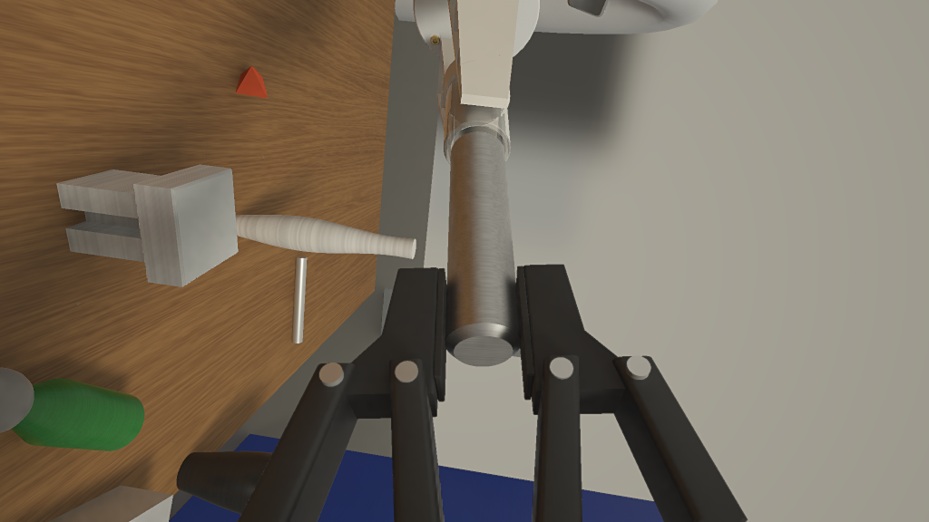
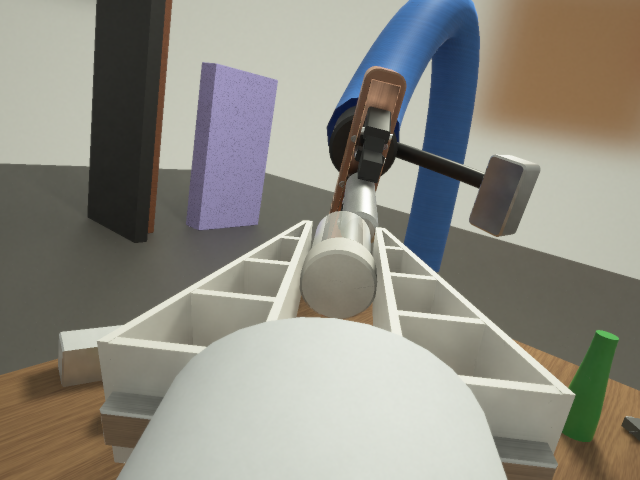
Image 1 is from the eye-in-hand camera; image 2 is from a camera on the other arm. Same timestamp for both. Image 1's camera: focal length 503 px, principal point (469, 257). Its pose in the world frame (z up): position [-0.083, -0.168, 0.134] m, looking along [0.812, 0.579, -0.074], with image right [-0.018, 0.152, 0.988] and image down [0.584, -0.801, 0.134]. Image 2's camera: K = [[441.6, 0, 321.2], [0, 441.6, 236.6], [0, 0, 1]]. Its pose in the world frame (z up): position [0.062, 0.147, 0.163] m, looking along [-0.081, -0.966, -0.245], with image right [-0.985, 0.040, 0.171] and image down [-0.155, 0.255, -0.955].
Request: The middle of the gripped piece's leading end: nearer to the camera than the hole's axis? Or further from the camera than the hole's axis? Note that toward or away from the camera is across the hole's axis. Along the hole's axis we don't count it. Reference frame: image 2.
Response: further
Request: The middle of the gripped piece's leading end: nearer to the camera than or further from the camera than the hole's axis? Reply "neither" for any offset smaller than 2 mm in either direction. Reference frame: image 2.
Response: neither
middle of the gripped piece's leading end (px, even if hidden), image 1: (477, 150)
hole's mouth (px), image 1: (476, 149)
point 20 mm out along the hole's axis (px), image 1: (477, 187)
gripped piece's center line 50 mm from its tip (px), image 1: (480, 268)
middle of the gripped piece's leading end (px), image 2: (359, 231)
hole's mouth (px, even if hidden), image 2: (342, 236)
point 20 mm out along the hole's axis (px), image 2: (344, 220)
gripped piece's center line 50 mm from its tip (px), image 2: (359, 197)
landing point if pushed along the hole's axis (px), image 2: (359, 239)
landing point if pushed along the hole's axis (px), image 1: (477, 132)
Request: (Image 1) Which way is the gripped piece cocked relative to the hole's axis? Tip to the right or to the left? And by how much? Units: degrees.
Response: 0°
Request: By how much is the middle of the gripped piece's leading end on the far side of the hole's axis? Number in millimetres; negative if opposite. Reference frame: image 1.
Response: -7.2
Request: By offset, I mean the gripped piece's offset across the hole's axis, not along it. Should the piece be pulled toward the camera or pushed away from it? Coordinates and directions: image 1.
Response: pushed
